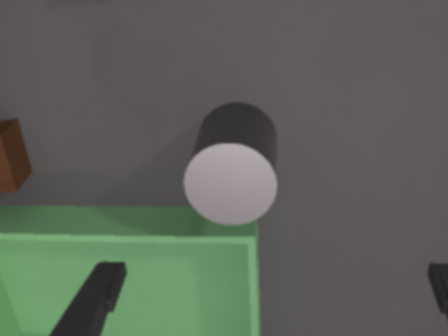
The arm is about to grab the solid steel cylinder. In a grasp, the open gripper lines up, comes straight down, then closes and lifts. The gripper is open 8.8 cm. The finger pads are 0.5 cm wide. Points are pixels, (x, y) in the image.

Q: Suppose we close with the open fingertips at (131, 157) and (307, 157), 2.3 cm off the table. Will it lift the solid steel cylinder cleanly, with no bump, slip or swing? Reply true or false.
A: true
